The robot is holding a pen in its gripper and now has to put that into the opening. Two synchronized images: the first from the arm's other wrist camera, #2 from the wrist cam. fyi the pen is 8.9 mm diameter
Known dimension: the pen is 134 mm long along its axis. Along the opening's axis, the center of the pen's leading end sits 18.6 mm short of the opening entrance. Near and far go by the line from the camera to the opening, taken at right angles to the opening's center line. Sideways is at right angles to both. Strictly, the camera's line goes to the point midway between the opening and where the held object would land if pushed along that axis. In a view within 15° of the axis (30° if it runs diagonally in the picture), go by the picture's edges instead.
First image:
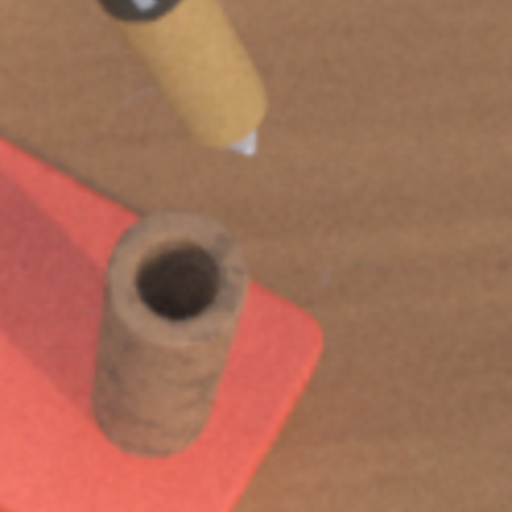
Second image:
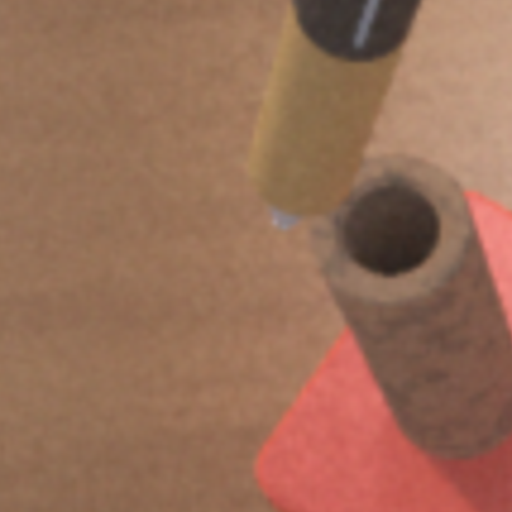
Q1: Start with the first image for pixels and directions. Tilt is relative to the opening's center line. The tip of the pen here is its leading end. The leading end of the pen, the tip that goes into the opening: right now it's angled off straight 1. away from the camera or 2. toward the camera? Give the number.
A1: 1

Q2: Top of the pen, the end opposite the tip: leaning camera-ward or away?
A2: Camera-ward

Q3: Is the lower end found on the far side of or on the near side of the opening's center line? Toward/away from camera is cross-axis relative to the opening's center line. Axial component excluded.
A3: far side

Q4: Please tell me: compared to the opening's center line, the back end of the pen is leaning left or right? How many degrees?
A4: left, 17°

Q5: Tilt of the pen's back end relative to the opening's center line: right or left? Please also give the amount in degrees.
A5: left, 17°

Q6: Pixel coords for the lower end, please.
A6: [249, 149]

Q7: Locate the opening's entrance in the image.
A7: [177, 276]

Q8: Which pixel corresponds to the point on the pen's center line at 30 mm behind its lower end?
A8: [179, 34]

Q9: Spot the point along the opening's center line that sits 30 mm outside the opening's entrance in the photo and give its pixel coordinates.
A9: [199, 176]

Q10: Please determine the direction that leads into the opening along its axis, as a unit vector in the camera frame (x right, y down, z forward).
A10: [0.00, 0.24, 0.97]

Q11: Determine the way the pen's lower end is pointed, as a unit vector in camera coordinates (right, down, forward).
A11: [0.31, 0.22, 0.93]

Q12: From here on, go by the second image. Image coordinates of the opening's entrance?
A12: [390, 227]

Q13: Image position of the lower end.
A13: [283, 224]

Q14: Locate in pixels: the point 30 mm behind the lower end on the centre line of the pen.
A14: [329, 81]

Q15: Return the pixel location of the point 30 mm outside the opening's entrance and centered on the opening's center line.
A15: [334, 93]

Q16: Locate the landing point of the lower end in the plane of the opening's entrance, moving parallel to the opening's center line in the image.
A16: [321, 299]

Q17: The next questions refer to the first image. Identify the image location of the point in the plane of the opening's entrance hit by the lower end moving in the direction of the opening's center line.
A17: [232, 213]

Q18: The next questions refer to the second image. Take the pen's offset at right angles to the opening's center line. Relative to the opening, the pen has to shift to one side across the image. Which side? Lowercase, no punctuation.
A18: right
